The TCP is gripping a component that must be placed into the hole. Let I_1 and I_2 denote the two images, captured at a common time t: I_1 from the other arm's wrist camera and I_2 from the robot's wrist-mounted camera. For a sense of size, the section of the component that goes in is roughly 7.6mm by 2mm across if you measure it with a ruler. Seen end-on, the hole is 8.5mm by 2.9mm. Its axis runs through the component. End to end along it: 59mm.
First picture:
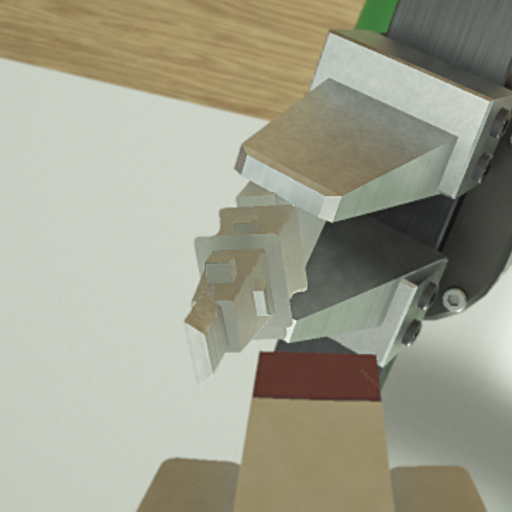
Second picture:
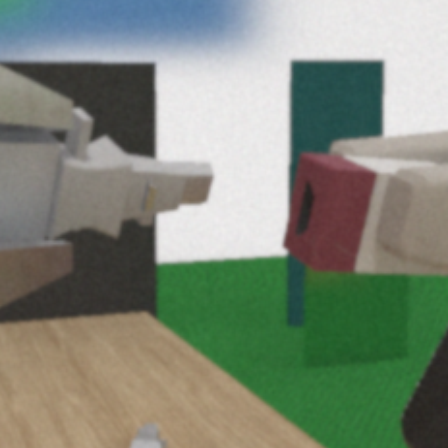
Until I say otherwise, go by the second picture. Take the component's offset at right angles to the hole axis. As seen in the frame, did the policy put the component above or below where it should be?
Above

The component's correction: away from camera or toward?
Toward the camera.

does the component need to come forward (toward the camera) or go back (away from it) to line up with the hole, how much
forward, 11 mm

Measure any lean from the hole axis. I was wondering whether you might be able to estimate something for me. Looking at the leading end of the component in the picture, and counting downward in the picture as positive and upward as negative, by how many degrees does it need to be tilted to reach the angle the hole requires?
+3.0°

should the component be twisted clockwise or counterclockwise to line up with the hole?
counterclockwise

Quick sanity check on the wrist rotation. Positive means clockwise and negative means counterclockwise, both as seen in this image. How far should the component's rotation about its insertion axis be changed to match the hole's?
-8.5°

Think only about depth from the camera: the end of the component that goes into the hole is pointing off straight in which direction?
Away from the camera

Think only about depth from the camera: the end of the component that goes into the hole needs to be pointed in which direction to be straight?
Toward the camera
